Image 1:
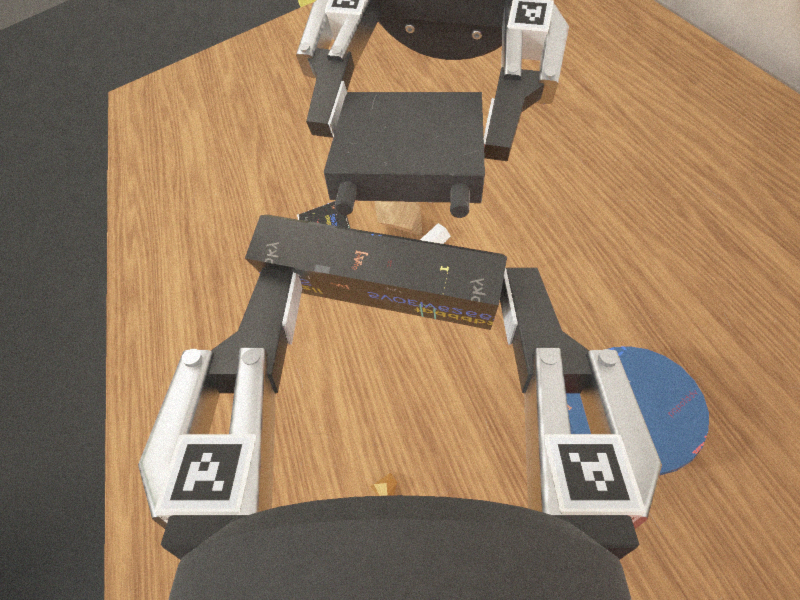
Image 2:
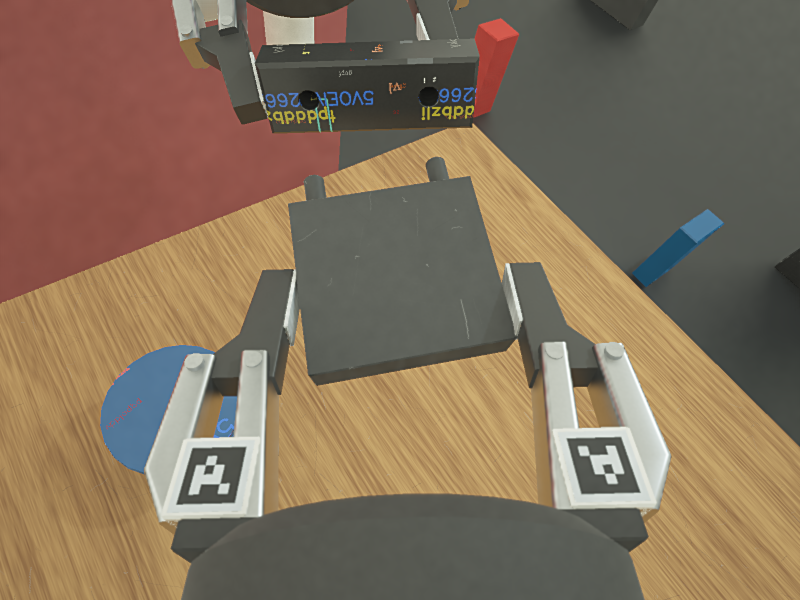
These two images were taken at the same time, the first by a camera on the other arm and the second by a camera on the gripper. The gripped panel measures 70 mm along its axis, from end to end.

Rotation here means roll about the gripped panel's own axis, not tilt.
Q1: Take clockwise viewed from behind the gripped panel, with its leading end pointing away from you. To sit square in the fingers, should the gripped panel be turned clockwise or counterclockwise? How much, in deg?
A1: Counterclockwise, 2°
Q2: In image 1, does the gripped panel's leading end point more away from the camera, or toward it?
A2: Toward
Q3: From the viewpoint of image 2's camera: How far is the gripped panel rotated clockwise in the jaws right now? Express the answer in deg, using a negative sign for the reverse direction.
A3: 2
